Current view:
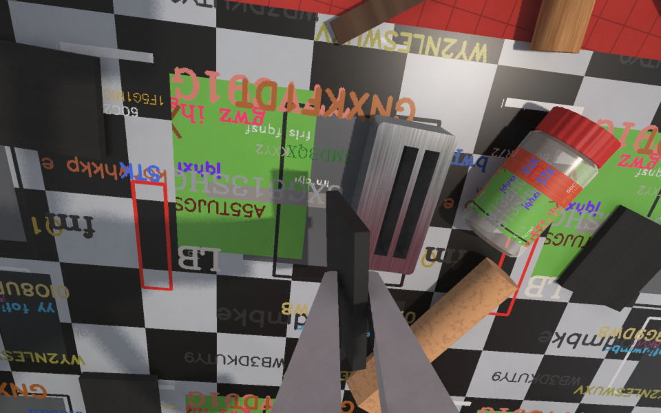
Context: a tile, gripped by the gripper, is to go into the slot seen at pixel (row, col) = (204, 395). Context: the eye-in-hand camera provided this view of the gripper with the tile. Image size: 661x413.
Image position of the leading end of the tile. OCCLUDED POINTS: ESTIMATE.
[332, 248]

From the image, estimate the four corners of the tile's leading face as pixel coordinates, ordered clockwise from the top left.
[325, 190], [337, 190], [338, 299], [327, 300]

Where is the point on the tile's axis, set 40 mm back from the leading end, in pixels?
[355, 296]

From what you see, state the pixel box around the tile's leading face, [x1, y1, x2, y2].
[325, 190, 338, 300]

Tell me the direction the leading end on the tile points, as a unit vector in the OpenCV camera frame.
[-0.20, -0.32, 0.92]

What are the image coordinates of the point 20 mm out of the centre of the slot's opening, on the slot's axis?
[404, 223]

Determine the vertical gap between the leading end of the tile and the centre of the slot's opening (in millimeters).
13 mm

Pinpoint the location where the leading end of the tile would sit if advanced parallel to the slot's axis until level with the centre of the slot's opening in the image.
[331, 234]

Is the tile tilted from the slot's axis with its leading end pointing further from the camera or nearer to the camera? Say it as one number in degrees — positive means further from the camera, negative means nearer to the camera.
+1

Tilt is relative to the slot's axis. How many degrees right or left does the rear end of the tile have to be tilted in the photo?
11° left.

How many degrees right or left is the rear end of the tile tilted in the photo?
11° right.

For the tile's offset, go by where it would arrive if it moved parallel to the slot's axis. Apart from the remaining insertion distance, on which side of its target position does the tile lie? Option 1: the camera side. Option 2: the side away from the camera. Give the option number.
2

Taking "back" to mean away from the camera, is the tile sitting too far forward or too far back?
too far back

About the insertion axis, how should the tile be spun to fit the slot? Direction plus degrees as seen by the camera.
CW 11°

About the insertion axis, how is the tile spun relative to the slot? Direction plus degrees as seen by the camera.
CCW 11°

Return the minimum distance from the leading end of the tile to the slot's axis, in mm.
34 mm

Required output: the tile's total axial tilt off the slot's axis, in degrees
11°
